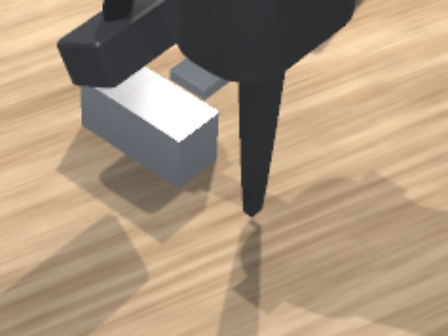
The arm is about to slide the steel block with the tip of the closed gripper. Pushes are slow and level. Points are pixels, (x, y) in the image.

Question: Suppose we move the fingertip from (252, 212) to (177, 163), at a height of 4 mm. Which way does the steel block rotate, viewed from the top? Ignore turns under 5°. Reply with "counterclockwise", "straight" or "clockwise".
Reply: straight
